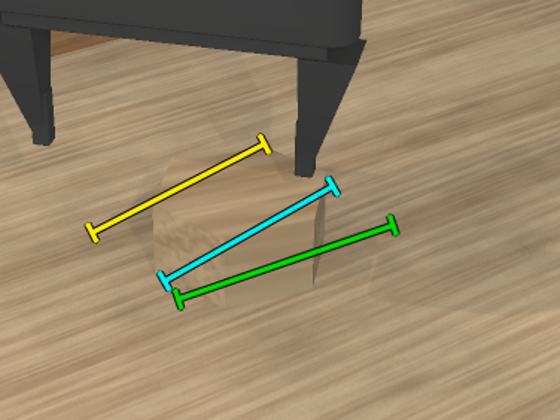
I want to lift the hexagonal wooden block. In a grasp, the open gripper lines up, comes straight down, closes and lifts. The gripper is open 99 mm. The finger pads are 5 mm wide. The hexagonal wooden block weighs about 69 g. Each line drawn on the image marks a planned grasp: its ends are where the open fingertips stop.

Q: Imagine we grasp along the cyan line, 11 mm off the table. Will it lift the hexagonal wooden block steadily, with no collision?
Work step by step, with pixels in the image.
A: Open fingertips: [164, 281] and [332, 186]
Way in: clear.
The fingers overlap it by 22 mm from their tips.
Width at the pads: 63 mm
Once gripped, the pads press on it head-on.
Weight: about 69 g
Center of mass: [241, 222], 2 mm horizontally from the middle of where it's gripped
The pads can hold that.
Answer: Yes.
